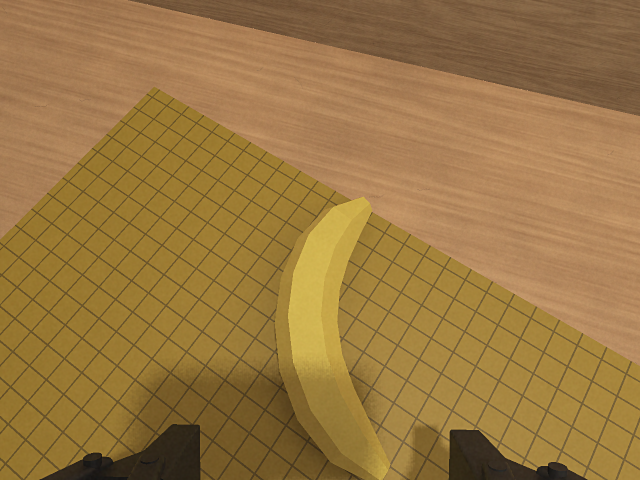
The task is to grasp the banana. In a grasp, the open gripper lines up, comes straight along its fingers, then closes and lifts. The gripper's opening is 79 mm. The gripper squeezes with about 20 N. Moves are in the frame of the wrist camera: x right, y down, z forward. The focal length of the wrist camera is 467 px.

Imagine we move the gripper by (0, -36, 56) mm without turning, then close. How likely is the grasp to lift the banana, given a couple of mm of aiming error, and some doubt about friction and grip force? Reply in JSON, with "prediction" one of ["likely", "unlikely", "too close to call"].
{"prediction": "likely"}

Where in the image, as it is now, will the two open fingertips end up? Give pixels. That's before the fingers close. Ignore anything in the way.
(231, 314) and (412, 316)

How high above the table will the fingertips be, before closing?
13 mm

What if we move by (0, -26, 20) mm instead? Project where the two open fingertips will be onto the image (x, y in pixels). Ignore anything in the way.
(214, 358) and (433, 361)
